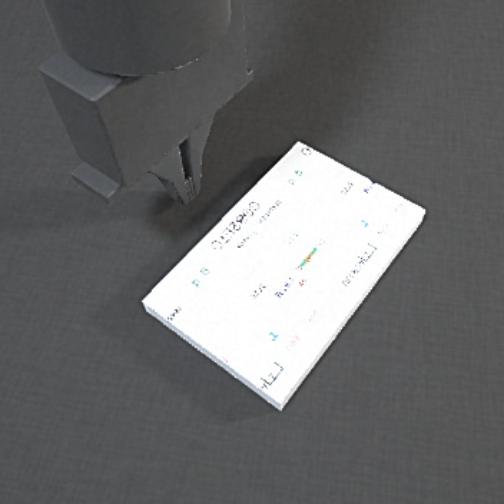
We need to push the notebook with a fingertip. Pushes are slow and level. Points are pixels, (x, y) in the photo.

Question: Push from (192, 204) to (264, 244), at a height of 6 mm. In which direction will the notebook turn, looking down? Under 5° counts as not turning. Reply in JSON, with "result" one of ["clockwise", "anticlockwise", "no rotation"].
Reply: {"result": "no rotation"}

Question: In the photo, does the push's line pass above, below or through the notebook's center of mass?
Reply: Through it

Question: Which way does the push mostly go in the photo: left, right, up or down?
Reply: right
